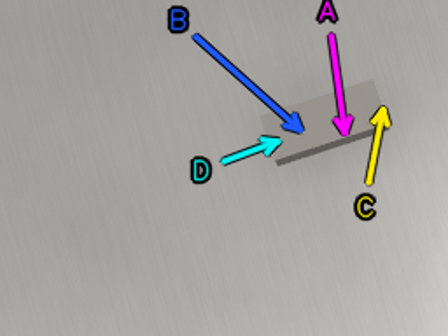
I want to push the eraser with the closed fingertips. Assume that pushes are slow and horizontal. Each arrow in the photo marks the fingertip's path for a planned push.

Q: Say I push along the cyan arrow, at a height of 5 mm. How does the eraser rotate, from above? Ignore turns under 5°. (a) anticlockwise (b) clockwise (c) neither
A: c
